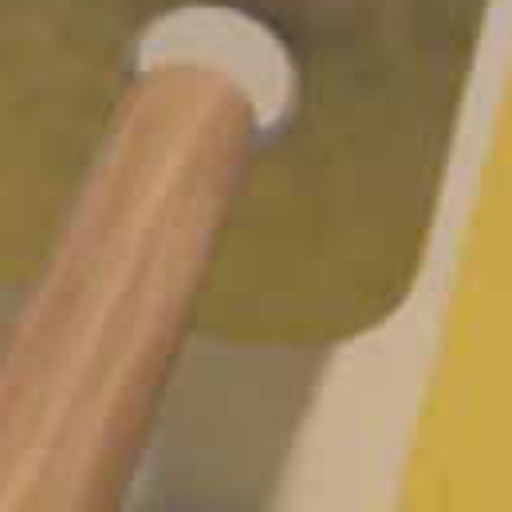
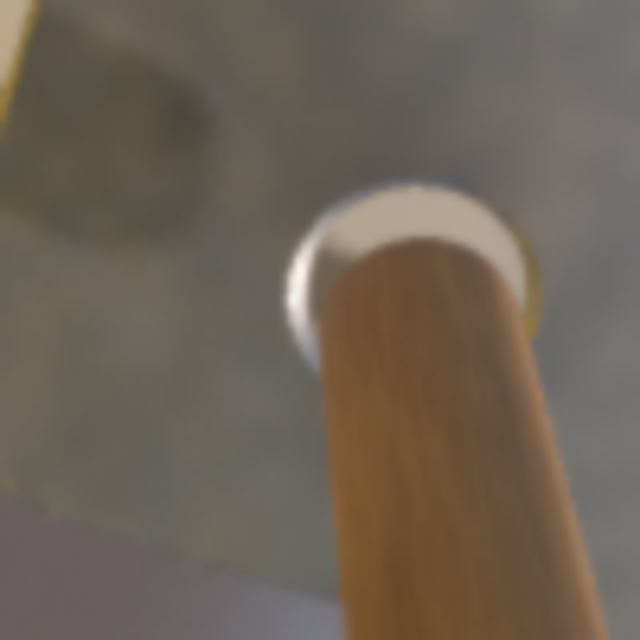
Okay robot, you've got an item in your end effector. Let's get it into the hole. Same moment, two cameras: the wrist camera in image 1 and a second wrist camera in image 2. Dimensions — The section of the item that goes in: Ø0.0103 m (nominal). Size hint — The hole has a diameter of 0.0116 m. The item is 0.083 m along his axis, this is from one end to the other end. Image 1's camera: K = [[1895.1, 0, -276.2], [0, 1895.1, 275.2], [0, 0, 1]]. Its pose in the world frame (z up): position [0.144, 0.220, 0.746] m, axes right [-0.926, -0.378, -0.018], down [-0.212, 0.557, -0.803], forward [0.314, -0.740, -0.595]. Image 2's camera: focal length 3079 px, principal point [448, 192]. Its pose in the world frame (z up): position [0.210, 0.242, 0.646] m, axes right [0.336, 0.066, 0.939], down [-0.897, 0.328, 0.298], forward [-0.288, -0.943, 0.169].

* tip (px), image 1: [186, 125]
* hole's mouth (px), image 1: [208, 82]
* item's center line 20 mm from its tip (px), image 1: [120, 278]
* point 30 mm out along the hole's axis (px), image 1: [106, 308]
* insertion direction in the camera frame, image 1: [0.40, -0.55, 0.73]
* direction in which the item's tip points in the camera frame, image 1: [0.40, -0.55, 0.73]
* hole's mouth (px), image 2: [416, 297]
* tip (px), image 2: [420, 334]
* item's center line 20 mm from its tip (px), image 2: [449, 496]
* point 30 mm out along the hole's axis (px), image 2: [461, 535]
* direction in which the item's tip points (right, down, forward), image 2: [-0.07, -0.31, 0.95]
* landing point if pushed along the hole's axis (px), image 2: [412, 292]
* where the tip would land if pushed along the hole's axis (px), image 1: [205, 84]
